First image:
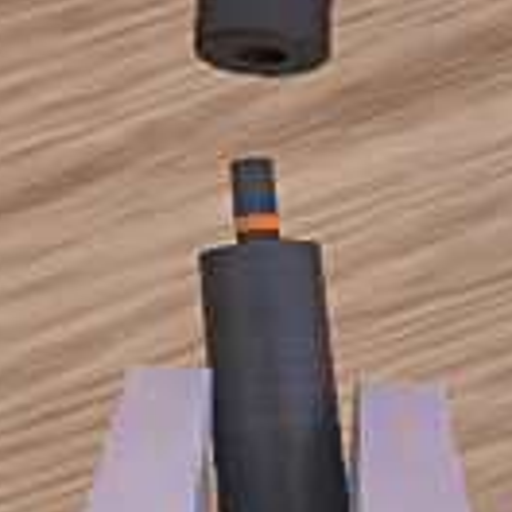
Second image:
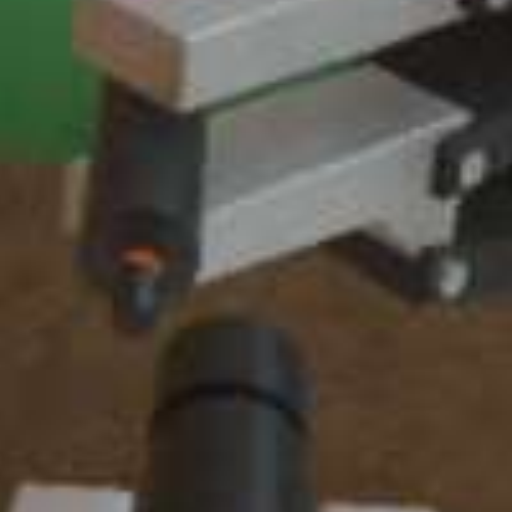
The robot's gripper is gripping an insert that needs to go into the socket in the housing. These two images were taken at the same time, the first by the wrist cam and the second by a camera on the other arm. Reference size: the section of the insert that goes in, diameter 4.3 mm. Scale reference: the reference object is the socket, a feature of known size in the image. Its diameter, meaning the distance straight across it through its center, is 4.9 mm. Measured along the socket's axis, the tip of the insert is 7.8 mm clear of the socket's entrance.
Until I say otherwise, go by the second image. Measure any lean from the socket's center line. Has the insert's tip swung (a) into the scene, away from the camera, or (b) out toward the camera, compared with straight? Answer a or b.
a

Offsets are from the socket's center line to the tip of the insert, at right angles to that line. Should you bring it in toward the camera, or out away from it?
In toward the camera

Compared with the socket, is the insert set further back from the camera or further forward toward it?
Further back

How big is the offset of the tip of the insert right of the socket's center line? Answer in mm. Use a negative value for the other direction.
-8.9

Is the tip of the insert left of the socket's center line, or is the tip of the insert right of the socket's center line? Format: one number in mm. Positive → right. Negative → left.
-8.9

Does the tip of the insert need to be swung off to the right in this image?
No.

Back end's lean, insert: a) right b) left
b
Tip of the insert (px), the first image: (250, 161)
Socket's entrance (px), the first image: (261, 56)
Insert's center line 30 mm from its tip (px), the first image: (281, 488)
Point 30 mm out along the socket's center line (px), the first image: (243, 388)
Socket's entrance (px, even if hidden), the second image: (231, 376)
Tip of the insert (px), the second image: (133, 321)
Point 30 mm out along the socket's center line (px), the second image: (240, 199)
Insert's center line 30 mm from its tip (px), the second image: (150, 123)
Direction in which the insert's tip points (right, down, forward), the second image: [-0.05, 0.52, -0.85]
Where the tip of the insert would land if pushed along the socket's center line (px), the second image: (125, 373)
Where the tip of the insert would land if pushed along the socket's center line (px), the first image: (255, 85)
